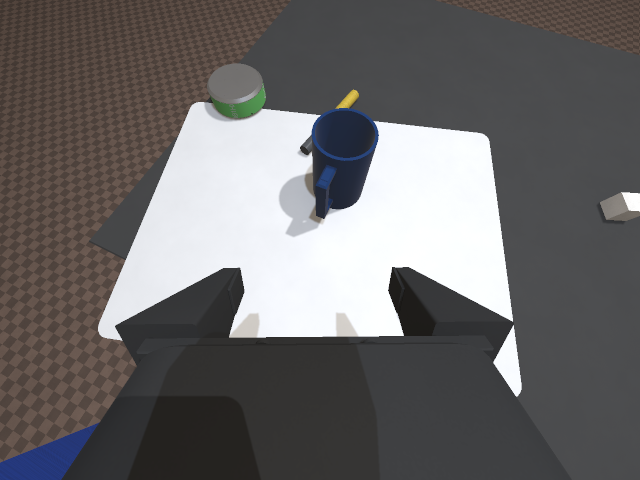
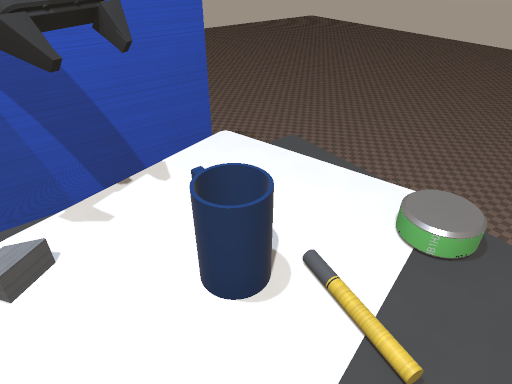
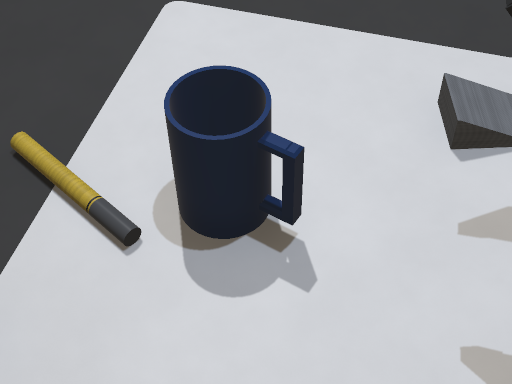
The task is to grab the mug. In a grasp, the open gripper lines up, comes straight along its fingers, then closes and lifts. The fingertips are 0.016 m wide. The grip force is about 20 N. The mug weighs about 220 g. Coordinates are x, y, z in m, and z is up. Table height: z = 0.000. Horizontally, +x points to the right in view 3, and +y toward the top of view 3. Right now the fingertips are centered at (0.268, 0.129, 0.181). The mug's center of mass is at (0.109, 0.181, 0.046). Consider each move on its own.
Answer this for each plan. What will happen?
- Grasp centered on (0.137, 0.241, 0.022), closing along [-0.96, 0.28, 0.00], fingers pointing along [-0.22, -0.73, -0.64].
The fingers miss it, and close on air.
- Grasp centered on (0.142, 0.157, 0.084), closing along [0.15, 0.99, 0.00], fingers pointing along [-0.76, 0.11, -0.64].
It's held firmly, and lifts cleanly.
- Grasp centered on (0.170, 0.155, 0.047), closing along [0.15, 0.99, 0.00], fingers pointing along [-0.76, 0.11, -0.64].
The fingers miss it, and close on air.
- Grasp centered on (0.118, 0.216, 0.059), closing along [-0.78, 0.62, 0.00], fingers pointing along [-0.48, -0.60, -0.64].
It slips out as the fingers close.
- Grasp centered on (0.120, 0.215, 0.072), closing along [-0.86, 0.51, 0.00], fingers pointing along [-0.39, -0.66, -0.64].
A finger catches its edge, and pushes it aside.
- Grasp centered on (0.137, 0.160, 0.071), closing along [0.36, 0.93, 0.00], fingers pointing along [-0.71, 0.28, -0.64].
It's held firmly, and lifts cleanly.
